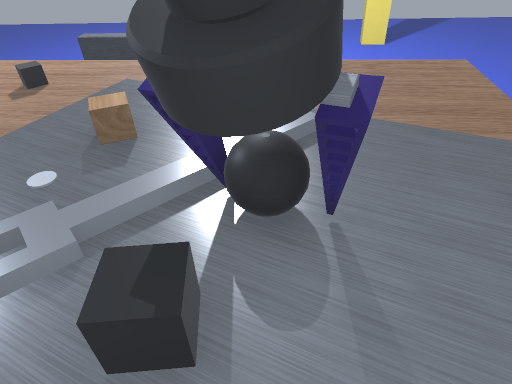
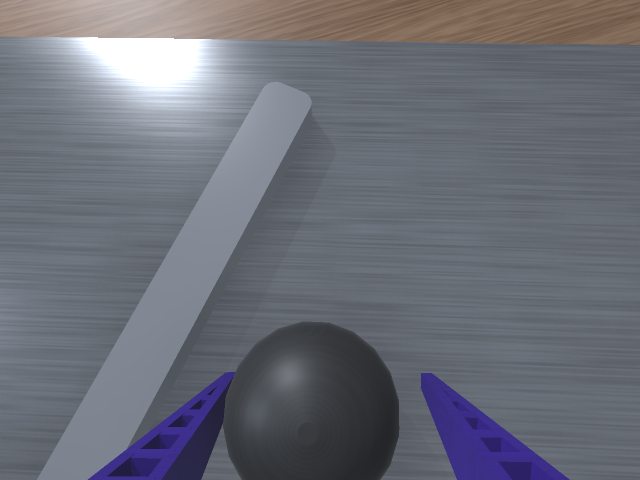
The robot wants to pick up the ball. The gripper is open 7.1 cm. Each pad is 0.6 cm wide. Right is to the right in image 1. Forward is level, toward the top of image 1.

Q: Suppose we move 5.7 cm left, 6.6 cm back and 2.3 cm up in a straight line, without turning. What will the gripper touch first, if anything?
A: Nothing
